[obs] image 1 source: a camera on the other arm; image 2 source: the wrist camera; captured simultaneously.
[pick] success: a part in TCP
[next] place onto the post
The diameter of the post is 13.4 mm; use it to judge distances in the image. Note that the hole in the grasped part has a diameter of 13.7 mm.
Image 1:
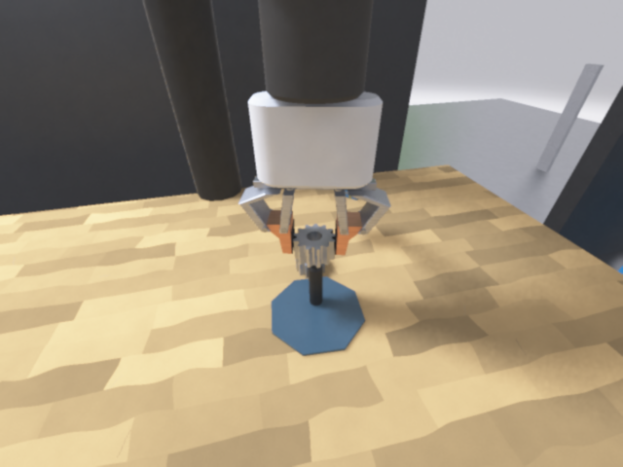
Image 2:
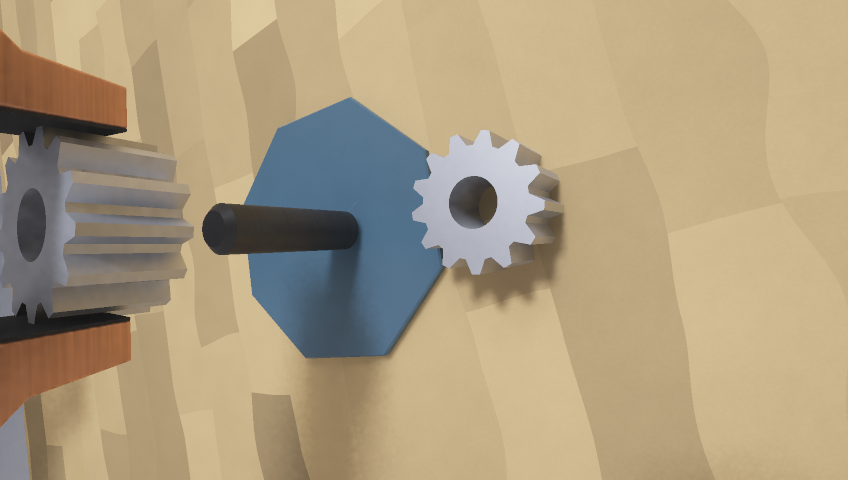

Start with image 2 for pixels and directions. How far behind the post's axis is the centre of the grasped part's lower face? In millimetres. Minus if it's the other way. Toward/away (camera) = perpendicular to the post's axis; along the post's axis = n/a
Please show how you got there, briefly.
Image 2: leading end at (145, 228), post at (213, 229)
Image 1: leading end at (315, 253), post at (315, 265)
Let g be the gap along the axis, d the offset away from image 2's camera, and s the offset downward in image 2
s ≈ 0.0 mm
In image 2 it looks 13.7 mm out along the axis: 0.83 g + 0.55 d = 13.7
In image 1 it looks 10.8 mm out along the axis: 0.73 g - 0.68 d - 0.03 s = 10.8
Solving: g = 15.8 mm, d = 1.1 mm
Answer: 1.1
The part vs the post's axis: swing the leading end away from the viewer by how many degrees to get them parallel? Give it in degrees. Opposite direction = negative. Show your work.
If it were straight, the part would be seen about 63° from end-on
It's seen about 64° from end-on
Its rear end leans 64 - 63 = 1° away from the viewer, so its leading end points toward the viewer
Answer: 1
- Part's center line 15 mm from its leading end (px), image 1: (314, 240)
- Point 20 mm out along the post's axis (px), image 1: (315, 249)
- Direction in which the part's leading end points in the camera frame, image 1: [0.04, 0.80, 0.60]
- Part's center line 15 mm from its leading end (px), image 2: (63, 225)
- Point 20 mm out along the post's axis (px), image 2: (126, 228)
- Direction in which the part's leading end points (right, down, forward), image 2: [0.52, 0.02, 0.86]
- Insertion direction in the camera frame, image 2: [0.51, 0.00, 0.86]
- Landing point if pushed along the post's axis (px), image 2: (210, 229)
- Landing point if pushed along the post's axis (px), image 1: (315, 266)
